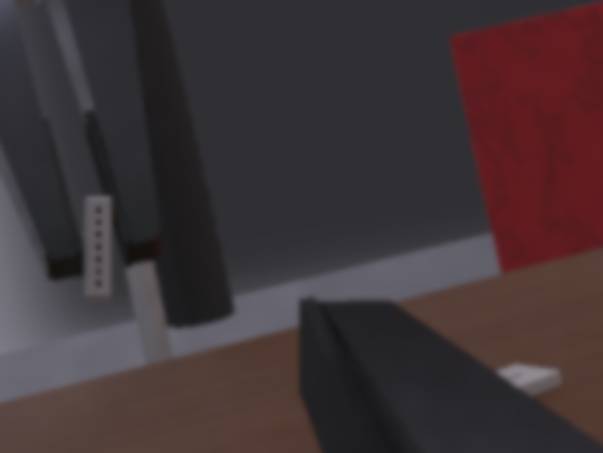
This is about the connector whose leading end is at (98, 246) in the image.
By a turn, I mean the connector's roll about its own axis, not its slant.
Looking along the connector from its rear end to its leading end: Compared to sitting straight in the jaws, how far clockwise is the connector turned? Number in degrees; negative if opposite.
-12
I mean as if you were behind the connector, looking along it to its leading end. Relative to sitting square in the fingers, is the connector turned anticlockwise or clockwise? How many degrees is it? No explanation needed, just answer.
anticlockwise, 12°
